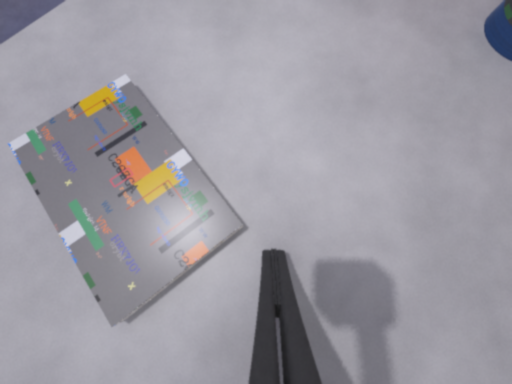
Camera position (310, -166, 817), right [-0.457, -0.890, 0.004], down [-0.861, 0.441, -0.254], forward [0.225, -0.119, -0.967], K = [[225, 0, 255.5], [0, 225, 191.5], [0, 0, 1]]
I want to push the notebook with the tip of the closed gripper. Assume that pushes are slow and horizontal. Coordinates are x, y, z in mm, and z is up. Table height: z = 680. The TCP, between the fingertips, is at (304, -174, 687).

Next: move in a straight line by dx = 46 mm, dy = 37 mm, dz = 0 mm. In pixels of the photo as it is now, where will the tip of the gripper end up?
(180, 212)

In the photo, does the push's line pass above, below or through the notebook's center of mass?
Through it

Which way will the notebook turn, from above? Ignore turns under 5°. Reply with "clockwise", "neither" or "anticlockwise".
neither
